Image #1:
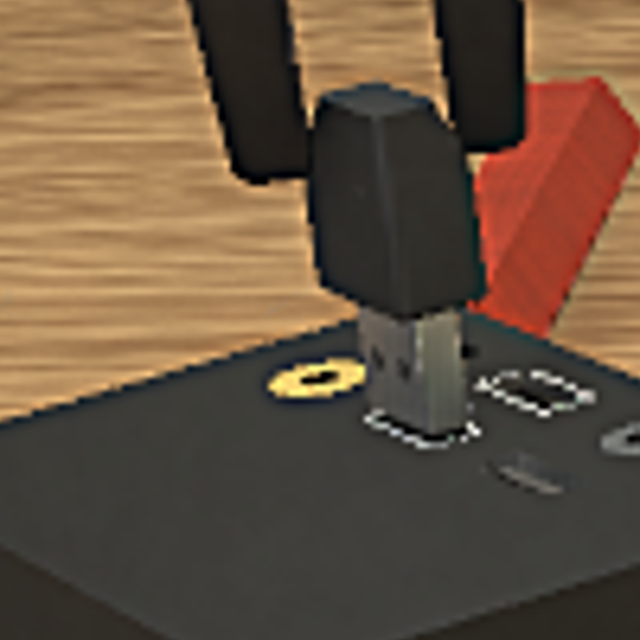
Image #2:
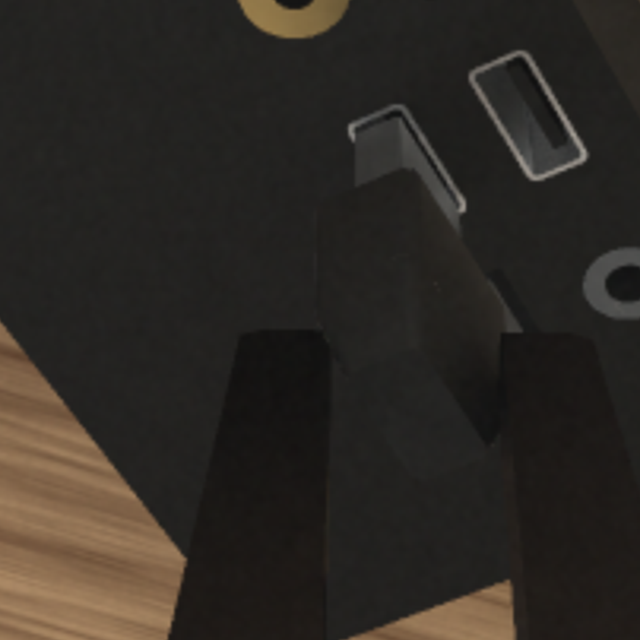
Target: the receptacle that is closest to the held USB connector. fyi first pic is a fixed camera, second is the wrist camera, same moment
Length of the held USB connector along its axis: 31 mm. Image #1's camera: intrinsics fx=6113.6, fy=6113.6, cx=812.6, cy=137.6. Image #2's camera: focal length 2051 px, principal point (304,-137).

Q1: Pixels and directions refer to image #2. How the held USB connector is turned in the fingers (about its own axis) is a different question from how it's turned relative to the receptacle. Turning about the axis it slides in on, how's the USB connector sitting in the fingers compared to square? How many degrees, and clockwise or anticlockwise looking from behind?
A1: 28 degrees anticlockwise

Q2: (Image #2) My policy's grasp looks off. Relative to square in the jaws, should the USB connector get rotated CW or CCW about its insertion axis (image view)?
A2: CW

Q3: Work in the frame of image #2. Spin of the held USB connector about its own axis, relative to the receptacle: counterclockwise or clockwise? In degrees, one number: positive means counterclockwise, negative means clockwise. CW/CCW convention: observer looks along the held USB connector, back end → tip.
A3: 0

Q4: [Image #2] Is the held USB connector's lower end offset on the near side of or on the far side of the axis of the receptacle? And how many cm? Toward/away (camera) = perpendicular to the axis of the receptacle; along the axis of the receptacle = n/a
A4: Near side, 0.01 cm
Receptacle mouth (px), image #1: (422,425)
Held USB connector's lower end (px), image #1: (420,416)
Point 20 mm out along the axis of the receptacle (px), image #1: (391,219)
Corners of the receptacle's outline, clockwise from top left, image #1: (368,418), (414,404), (477,432), (430,446)
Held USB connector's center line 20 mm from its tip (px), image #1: (391,210)
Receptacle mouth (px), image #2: (407,168)
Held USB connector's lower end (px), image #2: (407,172)
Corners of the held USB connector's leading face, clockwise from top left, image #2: (353,133), (398,113), (460,211), (415,229)
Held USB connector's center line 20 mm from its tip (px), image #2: (413,322)
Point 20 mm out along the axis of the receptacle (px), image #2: (412,316)
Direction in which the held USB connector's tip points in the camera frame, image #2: [0.02, -0.47, 0.88]
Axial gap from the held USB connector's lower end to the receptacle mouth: 0.08 cm
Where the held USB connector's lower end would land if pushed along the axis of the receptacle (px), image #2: (407,167)
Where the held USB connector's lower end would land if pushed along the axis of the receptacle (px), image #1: (422,425)
